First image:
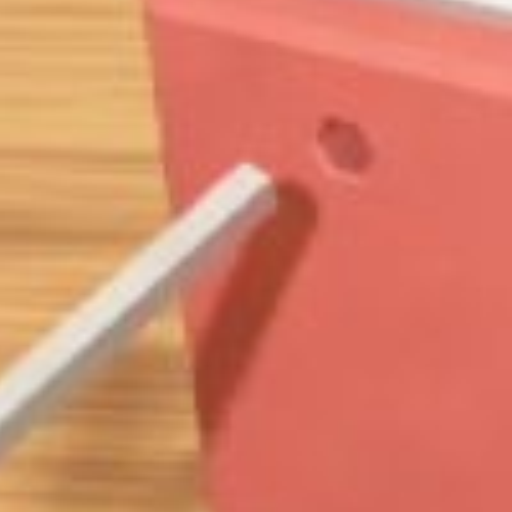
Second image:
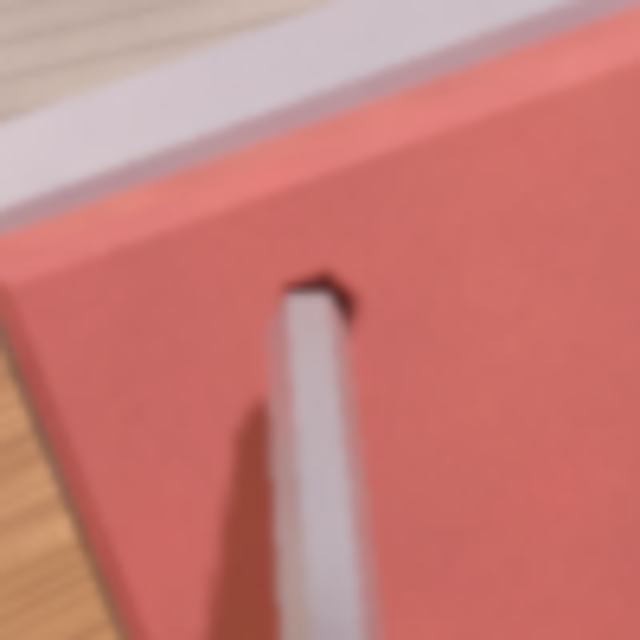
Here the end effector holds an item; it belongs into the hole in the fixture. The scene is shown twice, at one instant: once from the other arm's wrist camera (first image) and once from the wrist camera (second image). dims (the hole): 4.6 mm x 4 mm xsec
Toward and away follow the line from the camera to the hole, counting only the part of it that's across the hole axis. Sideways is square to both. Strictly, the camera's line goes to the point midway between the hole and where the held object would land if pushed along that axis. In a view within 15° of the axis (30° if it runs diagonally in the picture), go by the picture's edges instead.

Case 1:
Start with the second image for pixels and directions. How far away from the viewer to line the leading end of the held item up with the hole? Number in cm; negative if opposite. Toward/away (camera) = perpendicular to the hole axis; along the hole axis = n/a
+0.27
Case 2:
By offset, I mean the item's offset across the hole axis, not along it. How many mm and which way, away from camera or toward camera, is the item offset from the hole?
2.7 mm toward the camera.
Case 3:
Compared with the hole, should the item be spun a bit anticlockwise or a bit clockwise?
anticlockwise
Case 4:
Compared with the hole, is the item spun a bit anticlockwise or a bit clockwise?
clockwise
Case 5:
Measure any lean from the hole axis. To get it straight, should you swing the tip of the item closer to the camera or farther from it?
farther
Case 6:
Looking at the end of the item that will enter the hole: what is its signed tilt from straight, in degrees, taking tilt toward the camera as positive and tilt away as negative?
2°
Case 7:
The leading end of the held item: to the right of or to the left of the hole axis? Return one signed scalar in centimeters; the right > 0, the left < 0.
-0.07
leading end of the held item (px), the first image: [255, 187]
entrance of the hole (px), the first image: [342, 150]
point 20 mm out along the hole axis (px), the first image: [178, 297]
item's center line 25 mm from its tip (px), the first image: [26, 392]
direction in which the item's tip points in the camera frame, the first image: [0.53, -0.53, 0.66]
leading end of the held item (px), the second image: [306, 326]
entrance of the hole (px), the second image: [318, 316]
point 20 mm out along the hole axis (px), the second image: [334, 436]
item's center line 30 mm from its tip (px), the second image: [325, 556]
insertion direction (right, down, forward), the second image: [-0.01, -0.45, 0.89]
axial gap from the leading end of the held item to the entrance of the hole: 1.03 cm
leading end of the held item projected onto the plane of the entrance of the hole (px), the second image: [299, 270]
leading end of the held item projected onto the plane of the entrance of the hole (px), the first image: [337, 115]
